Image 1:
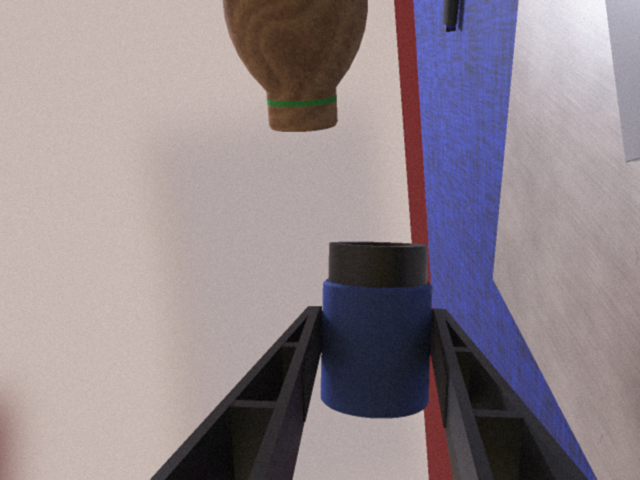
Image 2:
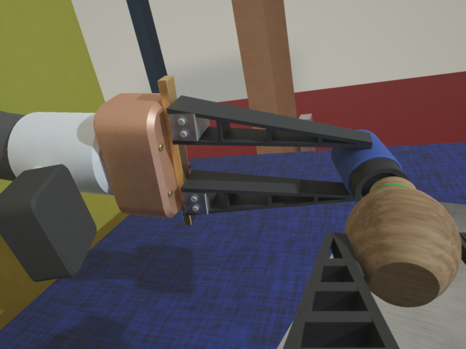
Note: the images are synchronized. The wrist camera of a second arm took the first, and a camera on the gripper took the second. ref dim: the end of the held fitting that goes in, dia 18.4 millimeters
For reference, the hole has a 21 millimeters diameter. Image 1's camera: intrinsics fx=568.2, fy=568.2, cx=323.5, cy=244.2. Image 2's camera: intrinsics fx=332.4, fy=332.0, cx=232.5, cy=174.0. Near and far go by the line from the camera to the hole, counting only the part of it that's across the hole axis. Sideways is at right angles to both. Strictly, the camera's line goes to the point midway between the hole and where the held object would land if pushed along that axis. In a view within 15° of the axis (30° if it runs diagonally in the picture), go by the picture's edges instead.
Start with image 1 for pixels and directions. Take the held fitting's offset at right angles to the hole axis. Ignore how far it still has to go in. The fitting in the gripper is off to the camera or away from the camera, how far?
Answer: To the camera, 9.3 mm.

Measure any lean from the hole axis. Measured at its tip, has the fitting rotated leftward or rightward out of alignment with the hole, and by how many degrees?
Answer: Rightward, 4°

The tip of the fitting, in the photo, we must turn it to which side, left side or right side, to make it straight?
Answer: left

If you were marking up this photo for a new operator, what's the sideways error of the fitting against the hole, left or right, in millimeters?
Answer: Left, 21.4 mm

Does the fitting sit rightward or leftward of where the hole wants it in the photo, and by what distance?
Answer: Leftward, 21.4 mm

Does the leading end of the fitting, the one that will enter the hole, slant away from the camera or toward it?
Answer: away
